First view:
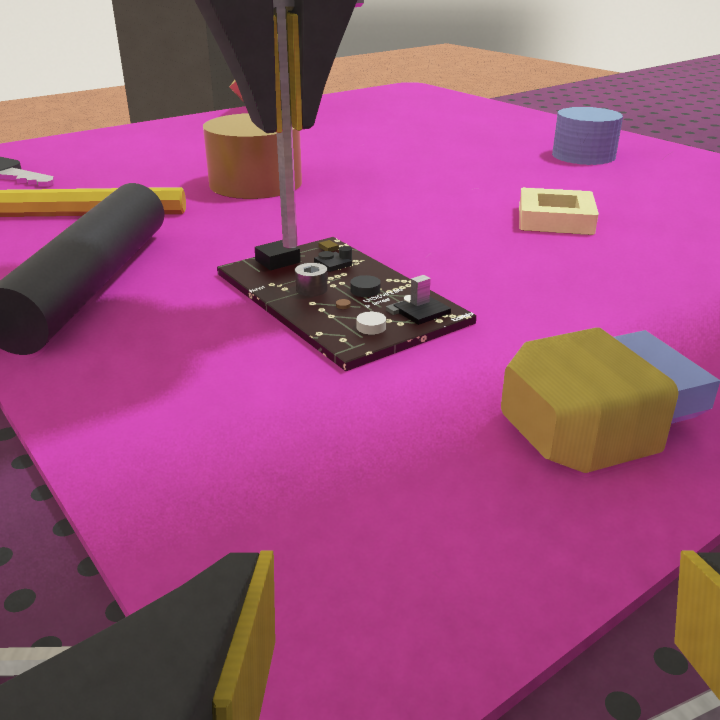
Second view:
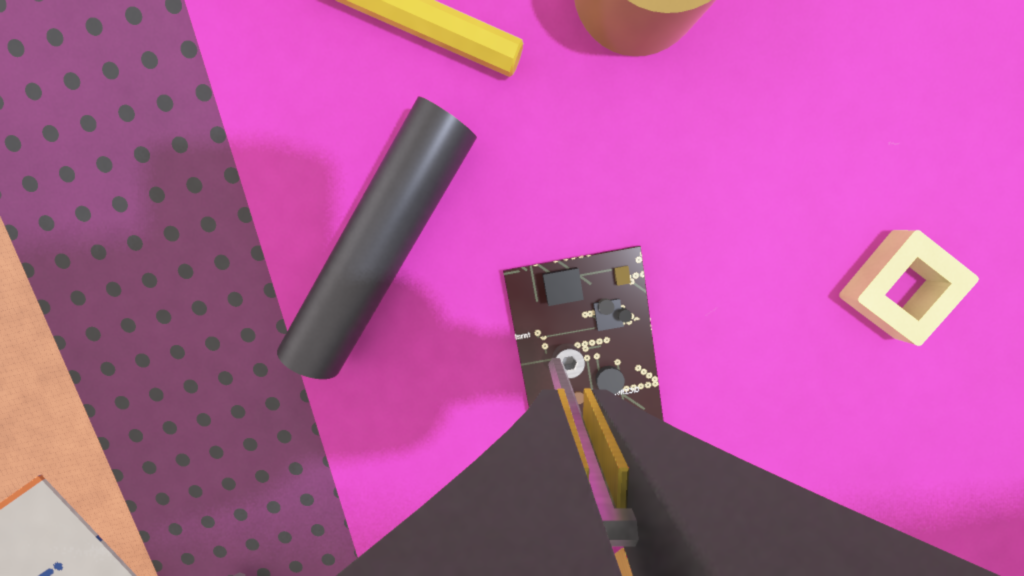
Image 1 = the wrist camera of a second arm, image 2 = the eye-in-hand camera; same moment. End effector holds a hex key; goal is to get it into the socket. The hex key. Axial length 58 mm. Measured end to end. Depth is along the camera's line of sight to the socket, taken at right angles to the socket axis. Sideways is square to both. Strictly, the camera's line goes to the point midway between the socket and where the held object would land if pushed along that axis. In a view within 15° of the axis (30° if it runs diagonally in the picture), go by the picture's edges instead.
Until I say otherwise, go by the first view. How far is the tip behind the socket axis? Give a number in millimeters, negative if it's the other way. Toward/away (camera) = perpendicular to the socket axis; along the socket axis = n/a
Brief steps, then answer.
The first view: tip at (290, 246), socket at (311, 269)
The second view: tip at (555, 363), socket at (569, 363)
Let g be the gap along the axis, d the offset away from the first view's camera, and s the offset to the right in the first view
s ≈ -5.0 mm
In the first view it looks 6.0 mm out along the axis: 0.91 g + 0.41 d + 0.01 s = 6.0
In the second view it looks -1.3 mm out along the axis: 0.36 g - 0.68 d + 0.63 s = -1.3
Solving: g = 6.4 mm, d = 0.6 mm
So: +0.6

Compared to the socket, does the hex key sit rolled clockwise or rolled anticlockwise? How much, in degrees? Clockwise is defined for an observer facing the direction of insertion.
Clockwise, 10 deg

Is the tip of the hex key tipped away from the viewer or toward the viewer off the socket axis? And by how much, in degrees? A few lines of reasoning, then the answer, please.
If it were straight, the hex key would be seen about 68° from end-on
It's seen about 68° from end-on
Its rear end leans 68 - 68 = 0°
So: 0 deg

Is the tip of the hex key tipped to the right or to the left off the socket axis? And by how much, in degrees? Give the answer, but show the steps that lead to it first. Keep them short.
Tip at (290, 246)
50 mm back along its center line: (279, 32)
If it were straight, that would be at (279, 32)
The difference has a component of 0.0 px to the left
At about 4.59 px/mm, that's 0.0 / 4.59 = 0.0 mm
Its rear end leans asin(0.0 / 50) = 0° that way
So: 0 deg

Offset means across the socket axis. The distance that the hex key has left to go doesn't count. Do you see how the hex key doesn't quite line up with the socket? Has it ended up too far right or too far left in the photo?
It's ended up too far left.

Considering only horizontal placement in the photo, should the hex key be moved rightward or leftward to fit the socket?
It should be moved rightward.
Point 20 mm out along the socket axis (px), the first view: (308, 193)
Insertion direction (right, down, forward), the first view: [0.00, 0.86, 0.51]
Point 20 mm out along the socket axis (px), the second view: (582, 394)
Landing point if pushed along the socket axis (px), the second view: (553, 356)
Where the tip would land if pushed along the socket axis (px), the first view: (291, 269)
